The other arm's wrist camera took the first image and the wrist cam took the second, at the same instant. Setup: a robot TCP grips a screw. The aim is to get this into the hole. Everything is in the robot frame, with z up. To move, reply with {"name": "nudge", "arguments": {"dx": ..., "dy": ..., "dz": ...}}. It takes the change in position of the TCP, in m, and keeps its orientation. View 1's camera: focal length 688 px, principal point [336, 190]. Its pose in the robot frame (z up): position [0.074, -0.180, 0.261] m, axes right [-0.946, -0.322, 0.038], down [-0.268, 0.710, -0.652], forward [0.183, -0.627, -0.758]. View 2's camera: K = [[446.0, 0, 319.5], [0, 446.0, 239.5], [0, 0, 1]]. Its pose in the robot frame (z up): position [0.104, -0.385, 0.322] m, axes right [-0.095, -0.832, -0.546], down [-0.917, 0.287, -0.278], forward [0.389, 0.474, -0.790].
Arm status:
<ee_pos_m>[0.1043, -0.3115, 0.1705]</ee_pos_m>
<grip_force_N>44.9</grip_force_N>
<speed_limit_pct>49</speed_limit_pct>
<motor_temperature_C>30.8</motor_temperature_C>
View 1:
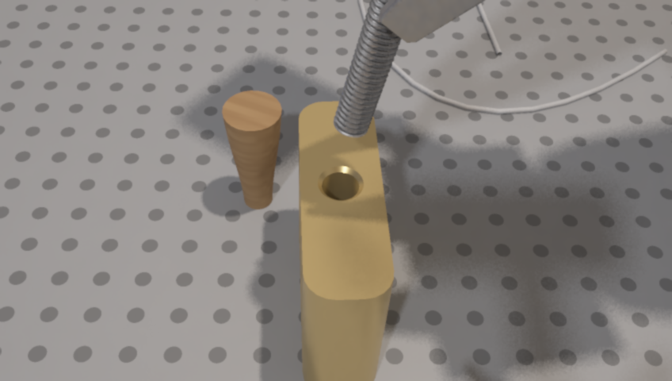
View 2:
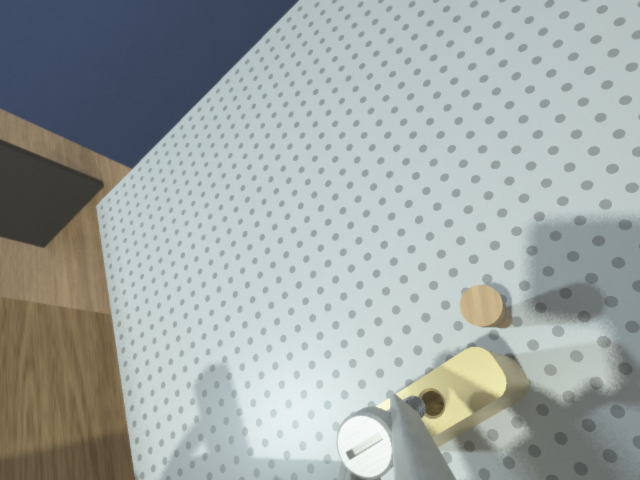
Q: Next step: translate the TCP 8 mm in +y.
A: {"name": "nudge", "arguments": {"dx": 0.0000, "dy": 0.0080, "dz": 0.0000}}
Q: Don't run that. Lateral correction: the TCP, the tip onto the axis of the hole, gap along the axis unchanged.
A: {"name": "nudge", "arguments": {"dx": 0.0014, "dy": 0.0008, "dz": 0.0000}}
